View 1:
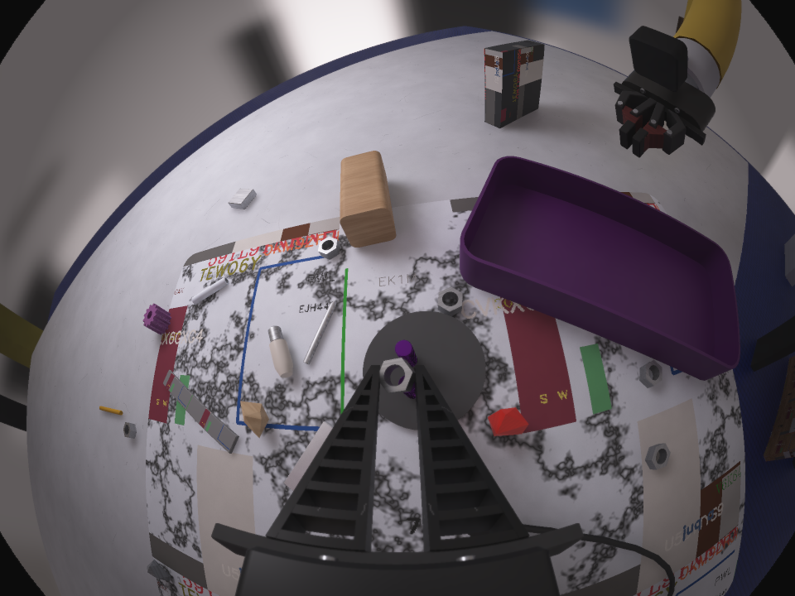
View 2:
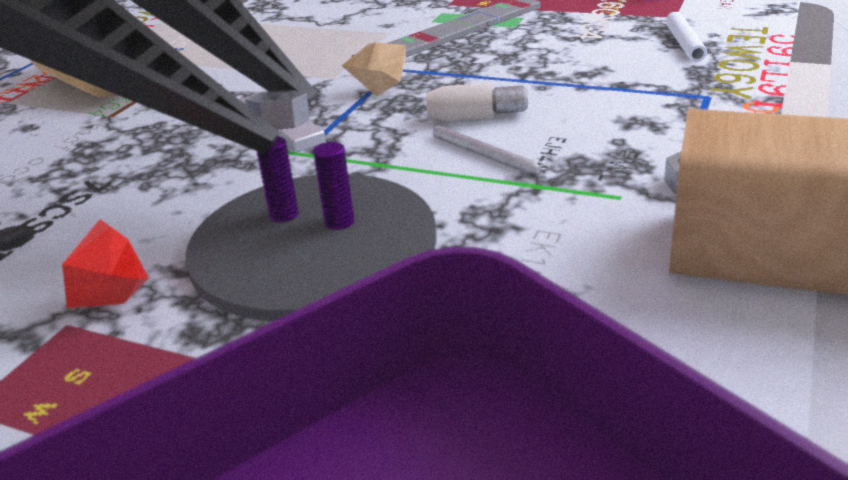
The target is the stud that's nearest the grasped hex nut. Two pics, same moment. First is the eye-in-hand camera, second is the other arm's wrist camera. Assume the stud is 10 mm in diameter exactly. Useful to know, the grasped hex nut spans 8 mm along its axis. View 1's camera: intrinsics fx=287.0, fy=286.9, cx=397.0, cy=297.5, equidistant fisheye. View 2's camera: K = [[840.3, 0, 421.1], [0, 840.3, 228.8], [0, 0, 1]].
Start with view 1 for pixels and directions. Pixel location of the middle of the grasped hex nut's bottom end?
[400, 377]
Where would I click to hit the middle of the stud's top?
[407, 383]
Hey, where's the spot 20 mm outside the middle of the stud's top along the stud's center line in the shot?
[401, 375]
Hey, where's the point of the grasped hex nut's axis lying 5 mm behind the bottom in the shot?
[396, 376]
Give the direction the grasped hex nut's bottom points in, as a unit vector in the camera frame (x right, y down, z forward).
[0.34, 0.37, 0.87]
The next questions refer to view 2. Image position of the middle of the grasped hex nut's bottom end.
[279, 123]
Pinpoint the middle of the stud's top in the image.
[270, 142]
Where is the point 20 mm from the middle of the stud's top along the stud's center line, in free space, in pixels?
[258, 81]
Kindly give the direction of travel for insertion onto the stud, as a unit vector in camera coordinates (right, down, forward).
[0.08, 0.84, 0.53]
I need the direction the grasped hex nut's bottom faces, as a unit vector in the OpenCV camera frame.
[0.07, 0.93, 0.36]
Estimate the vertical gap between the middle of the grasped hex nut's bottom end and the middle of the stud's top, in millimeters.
5.3
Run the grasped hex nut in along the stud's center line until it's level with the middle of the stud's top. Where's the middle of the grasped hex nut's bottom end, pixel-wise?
[282, 139]
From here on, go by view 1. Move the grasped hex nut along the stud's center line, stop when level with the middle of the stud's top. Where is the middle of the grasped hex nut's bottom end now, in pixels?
[401, 379]
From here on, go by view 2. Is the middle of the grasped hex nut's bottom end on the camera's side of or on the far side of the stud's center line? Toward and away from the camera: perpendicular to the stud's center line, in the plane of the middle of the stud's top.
Far side
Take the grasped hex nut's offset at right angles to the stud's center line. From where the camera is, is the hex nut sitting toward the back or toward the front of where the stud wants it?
back
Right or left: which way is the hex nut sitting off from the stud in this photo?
right
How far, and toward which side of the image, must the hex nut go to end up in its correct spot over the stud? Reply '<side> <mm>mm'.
left 3.8mm
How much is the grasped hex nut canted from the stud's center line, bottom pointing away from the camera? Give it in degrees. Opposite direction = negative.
-10.4
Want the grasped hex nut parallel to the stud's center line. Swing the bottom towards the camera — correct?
No
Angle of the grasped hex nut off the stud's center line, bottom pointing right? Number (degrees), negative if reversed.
-2.9
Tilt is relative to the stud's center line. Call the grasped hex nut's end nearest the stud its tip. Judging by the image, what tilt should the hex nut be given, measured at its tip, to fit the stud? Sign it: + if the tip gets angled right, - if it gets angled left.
2.9°
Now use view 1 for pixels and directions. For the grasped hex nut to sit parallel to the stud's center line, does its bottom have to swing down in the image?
Yes
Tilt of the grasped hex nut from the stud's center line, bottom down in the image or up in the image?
Up
